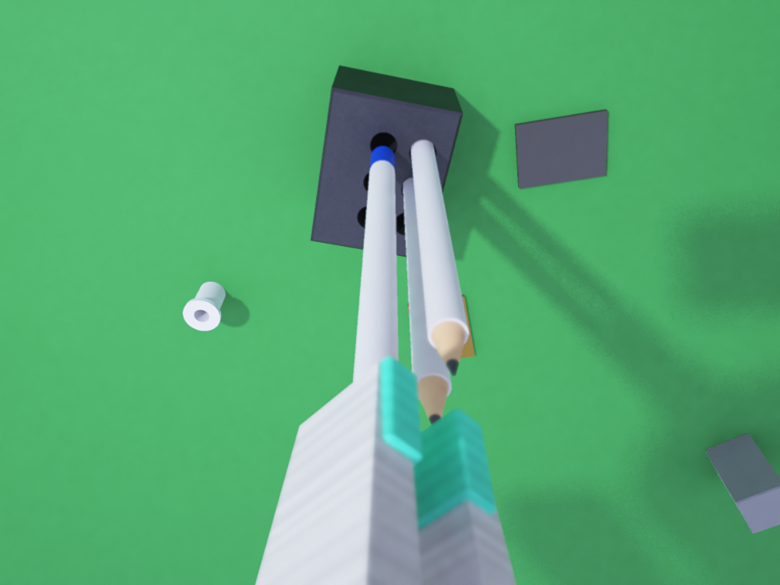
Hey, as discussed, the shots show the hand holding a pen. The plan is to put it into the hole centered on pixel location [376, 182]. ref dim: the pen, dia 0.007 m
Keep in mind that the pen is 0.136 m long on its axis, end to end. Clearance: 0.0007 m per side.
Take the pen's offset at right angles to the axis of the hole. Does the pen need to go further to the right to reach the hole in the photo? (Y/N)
N

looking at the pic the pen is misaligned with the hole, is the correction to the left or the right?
to the left

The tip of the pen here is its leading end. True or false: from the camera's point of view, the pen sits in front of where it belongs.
True

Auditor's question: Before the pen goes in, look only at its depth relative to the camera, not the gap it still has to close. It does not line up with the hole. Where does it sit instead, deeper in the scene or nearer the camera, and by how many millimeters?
Nearer the camera, 9.7 mm
